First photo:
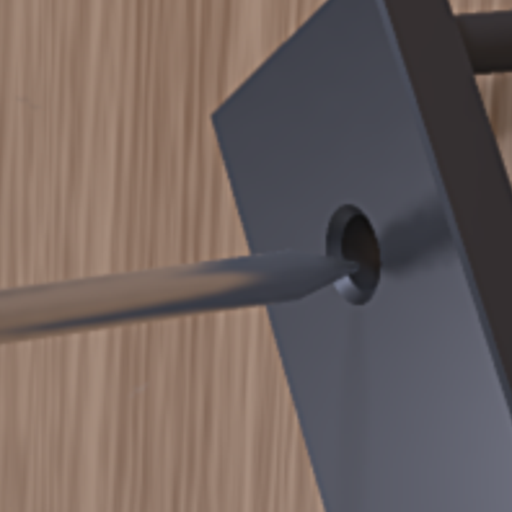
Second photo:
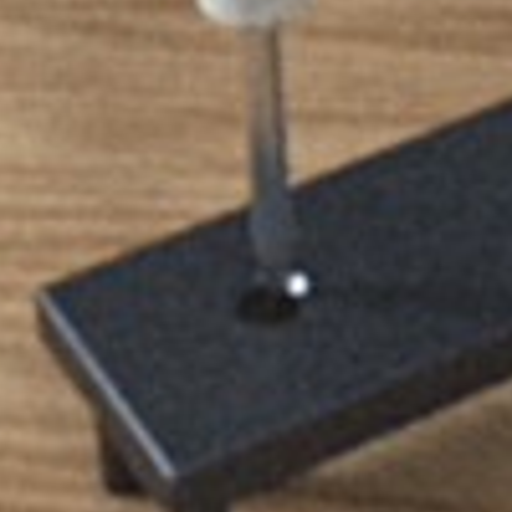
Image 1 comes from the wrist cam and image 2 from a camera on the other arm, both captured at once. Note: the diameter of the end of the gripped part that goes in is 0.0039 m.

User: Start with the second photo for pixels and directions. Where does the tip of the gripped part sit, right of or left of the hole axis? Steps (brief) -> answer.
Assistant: Tip at (277, 289), hole at (269, 297)
Gap along the axis ≈ 0.2 mm
Pushed straight in, it lands at (277, 291)
Its miss has a component of 8.1 px right
Scale that way ≈ 10.41 px/mm
Offset = 8.1 / 10.41 = 0.8 mm
Answer: Right
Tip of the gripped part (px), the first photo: (357, 266)
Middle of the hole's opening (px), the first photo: (352, 254)
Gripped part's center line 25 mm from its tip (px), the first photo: (62, 307)
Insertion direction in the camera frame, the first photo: [0.86, -0.07, 0.51]
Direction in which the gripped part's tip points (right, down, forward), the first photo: [0.86, -0.07, 0.51]
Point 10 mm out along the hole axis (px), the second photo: (263, 212)
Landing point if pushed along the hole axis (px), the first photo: (359, 265)
